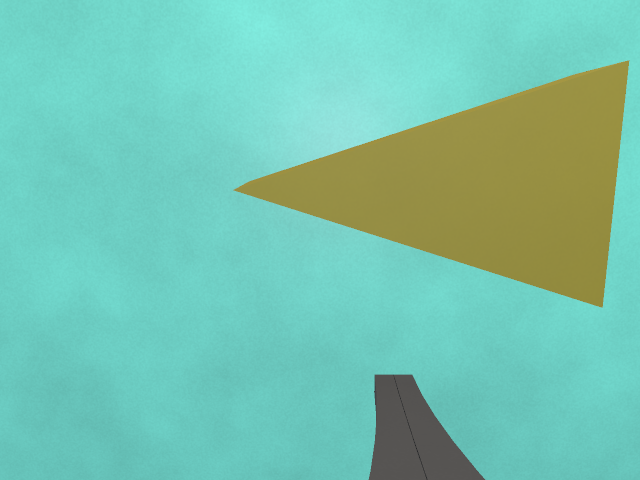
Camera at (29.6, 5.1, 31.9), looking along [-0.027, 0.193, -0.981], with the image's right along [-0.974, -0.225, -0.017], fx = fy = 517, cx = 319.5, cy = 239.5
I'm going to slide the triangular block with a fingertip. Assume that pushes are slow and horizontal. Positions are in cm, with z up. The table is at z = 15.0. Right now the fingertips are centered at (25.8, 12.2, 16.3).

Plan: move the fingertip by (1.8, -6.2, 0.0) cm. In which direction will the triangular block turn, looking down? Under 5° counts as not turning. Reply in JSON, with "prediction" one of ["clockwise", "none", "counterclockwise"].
{"prediction": "clockwise"}

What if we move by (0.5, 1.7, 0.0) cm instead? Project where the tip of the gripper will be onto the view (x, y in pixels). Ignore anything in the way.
(364, 425)

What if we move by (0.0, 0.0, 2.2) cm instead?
(401, 416)
